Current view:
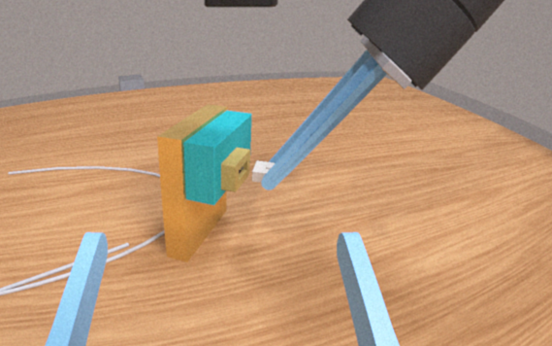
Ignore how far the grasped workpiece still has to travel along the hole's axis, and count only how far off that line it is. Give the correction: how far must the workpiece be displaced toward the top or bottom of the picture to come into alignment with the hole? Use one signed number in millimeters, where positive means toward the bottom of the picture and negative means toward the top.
+1.1 mm

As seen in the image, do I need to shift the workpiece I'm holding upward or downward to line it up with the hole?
downward

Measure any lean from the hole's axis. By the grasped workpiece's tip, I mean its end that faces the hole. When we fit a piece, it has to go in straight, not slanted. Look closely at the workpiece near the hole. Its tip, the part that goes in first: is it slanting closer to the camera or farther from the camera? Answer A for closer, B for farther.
A

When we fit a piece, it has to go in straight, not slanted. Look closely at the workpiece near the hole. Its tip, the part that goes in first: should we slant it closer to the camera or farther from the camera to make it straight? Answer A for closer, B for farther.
B

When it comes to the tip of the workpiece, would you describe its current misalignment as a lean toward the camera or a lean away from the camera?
Toward
